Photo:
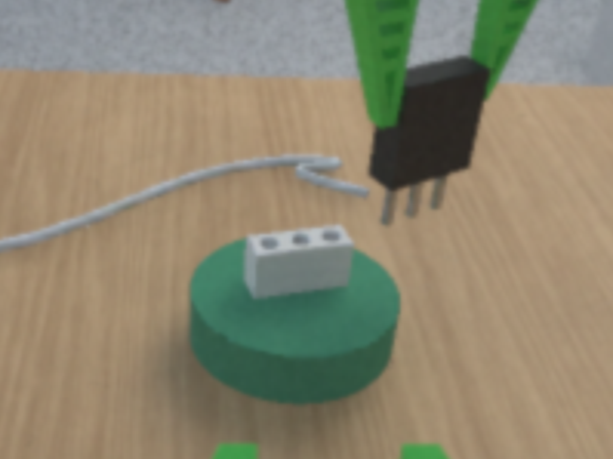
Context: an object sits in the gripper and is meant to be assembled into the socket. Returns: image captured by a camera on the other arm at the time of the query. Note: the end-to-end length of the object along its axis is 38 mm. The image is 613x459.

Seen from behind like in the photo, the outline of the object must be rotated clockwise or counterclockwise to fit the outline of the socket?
clockwise

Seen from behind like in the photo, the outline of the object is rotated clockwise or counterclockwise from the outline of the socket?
counterclockwise

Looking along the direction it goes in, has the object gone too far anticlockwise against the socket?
Yes

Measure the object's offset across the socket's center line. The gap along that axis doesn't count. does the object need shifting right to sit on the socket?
no

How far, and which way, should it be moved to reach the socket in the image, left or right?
26.3 mm left

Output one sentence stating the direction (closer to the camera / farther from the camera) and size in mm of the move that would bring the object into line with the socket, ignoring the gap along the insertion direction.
Move it 12.3 mm closer to the camera.
